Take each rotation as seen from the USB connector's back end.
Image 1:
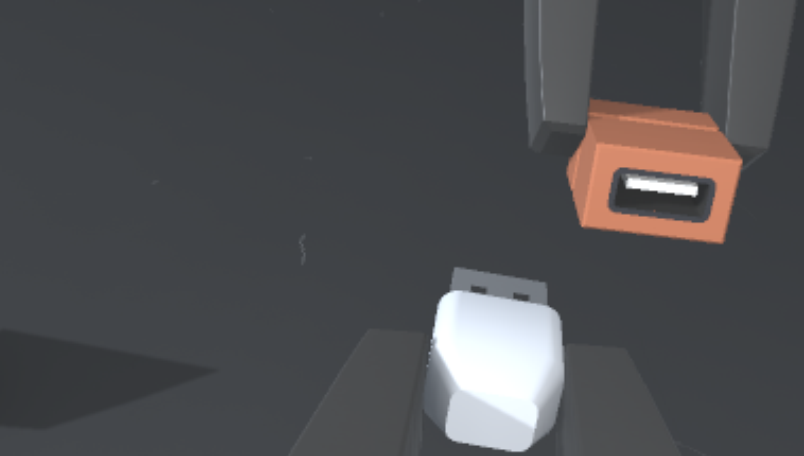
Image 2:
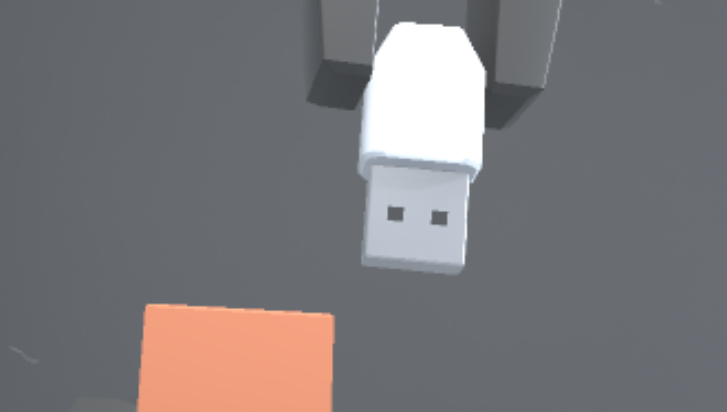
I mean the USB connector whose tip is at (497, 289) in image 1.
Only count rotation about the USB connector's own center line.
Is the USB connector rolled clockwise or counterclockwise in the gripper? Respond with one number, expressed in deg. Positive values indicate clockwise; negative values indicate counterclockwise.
6
